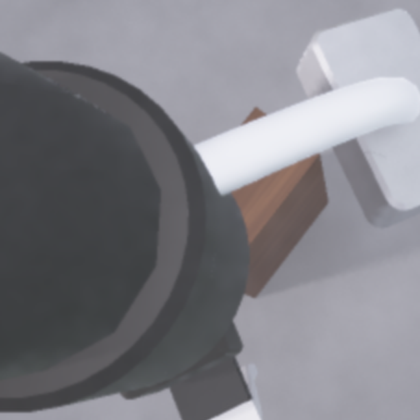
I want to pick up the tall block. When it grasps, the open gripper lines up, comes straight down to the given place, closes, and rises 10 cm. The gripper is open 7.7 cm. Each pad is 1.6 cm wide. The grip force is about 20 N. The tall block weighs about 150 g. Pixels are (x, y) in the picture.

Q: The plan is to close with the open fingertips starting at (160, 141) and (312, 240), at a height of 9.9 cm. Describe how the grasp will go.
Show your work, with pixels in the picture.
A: Way in: clear.
The fingers overlap it by 1.8 cm from their tips.
Width at the pads: 3.3 cm
Once gripped, the pads press on it head-on.
Weight: about 150 g
Center of mass: (255, 215), 0.2 cm horizontally from the middle of where it's gripped
The pads can hold that.
Answer: It's held firmly, and lifts cleanly.
